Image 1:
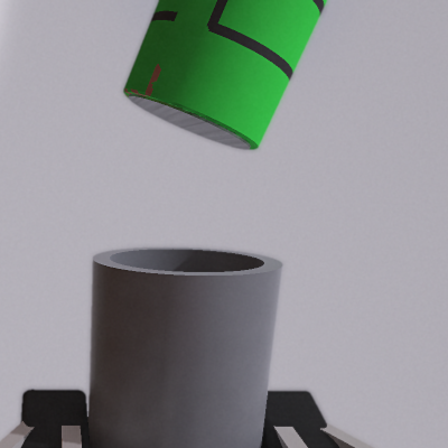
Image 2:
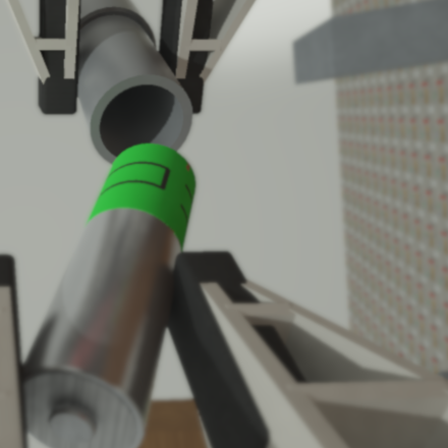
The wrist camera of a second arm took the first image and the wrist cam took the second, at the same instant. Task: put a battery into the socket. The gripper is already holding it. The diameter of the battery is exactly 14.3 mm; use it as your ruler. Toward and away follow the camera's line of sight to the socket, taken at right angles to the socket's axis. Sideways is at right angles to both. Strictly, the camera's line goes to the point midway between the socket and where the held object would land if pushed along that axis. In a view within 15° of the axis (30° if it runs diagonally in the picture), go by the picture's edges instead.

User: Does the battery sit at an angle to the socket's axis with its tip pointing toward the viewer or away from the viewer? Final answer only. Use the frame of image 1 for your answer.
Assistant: toward
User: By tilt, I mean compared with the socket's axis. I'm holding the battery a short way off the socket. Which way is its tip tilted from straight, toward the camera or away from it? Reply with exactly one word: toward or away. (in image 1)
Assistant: toward
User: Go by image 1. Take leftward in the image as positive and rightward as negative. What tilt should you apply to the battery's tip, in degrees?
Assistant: -21°
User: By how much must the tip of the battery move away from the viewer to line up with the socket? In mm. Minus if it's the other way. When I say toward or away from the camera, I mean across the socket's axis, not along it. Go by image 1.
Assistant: -4
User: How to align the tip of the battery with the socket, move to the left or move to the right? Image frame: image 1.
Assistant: right
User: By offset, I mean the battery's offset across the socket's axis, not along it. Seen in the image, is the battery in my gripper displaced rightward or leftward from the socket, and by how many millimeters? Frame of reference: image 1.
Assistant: Leftward, 1 mm
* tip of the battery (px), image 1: (188, 123)
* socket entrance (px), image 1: (185, 259)
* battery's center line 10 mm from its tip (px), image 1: (235, 16)
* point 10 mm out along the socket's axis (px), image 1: (193, 150)
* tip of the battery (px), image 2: (152, 181)
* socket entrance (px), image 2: (141, 124)
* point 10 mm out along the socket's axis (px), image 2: (153, 151)
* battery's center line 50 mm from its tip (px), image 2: (74, 418)
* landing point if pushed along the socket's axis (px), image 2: (137, 147)
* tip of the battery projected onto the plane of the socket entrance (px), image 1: (179, 252)
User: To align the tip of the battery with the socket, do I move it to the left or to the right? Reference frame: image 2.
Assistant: right
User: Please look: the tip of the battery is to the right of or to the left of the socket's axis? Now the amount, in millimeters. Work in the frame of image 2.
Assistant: left, 2 mm
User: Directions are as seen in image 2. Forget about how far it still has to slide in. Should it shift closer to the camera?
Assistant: Yes
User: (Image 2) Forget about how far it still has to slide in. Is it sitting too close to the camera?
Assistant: No
